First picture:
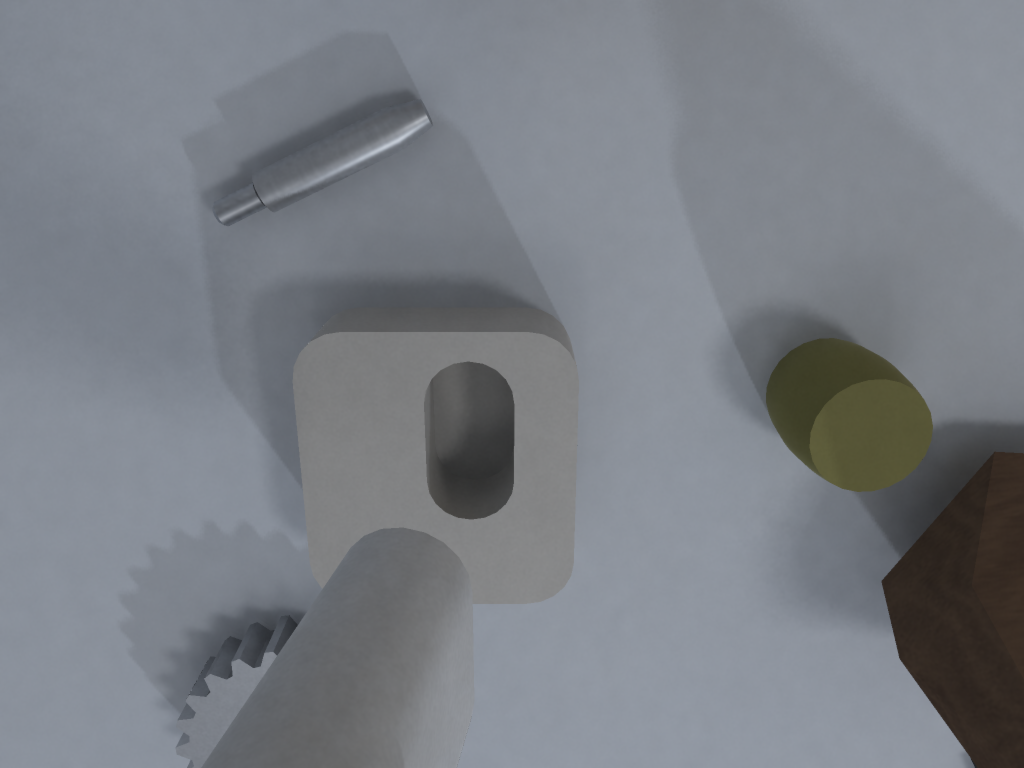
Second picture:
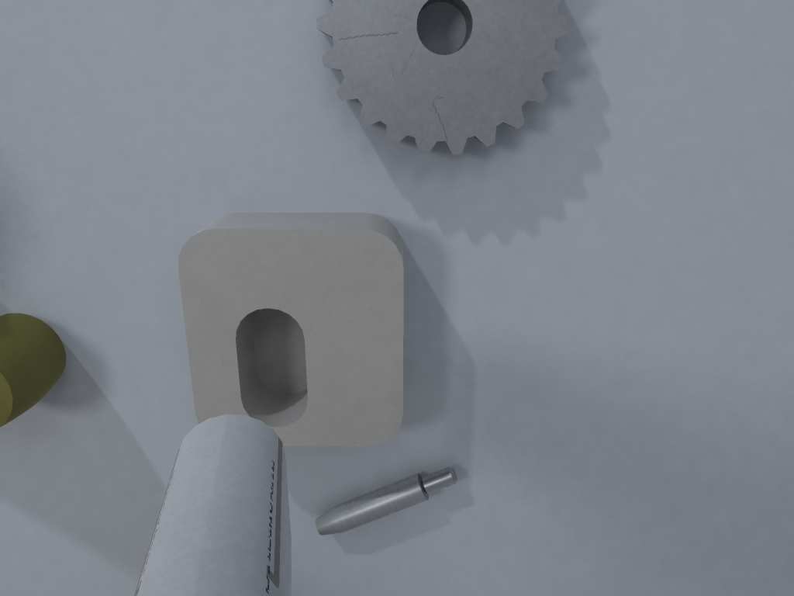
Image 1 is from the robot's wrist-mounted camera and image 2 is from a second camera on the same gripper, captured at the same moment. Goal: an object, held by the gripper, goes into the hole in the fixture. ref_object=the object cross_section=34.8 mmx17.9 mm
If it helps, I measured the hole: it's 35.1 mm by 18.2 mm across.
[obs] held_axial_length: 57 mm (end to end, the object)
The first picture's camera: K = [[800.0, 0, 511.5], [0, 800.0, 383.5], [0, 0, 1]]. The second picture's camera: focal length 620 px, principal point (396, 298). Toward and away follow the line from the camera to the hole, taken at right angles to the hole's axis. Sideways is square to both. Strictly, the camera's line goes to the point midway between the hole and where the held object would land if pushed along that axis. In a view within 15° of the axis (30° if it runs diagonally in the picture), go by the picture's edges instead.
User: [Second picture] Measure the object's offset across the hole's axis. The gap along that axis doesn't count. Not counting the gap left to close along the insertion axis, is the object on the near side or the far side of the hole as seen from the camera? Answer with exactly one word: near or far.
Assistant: near
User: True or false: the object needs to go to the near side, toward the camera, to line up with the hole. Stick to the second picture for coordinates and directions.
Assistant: False
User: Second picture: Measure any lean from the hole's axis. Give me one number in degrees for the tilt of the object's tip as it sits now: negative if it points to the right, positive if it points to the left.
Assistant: +8°
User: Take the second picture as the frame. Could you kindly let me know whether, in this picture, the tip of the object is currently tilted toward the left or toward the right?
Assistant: The tip is tilted toward the left.
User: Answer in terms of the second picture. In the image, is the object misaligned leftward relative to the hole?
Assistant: No
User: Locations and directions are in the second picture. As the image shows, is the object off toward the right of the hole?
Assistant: Yes
